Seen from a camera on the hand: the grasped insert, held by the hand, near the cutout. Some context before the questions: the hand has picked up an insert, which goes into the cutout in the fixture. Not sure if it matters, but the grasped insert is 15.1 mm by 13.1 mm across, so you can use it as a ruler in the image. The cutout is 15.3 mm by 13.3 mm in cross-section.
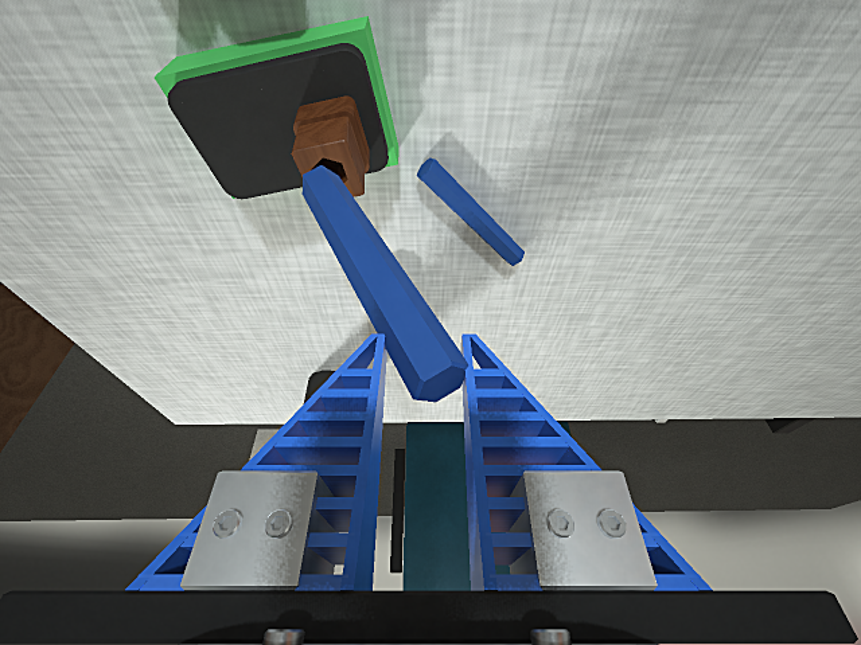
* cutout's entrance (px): (329, 174)
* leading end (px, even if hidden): (319, 184)
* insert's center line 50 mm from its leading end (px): (368, 262)
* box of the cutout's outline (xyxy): [311, 158, 347, 190]
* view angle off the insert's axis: 30°
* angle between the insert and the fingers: 27°
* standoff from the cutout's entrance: 20.8 mm
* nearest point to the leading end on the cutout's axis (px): (326, 203)
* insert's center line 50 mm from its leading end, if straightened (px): (305, 277)
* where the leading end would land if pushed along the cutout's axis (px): (324, 156)

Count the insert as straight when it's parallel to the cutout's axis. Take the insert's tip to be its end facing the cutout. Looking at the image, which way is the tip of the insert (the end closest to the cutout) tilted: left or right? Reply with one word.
left

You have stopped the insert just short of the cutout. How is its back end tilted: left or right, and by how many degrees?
Right, 20°

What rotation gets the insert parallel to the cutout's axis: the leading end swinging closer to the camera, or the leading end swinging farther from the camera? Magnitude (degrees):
closer, 9°

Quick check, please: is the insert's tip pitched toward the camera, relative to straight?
No

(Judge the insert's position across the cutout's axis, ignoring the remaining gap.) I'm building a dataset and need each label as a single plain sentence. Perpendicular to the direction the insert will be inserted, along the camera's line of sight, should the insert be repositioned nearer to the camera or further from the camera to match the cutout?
It should be repositioned further from the camera.

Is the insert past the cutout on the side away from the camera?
No

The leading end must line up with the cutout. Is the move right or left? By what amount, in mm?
right, 3.2 mm
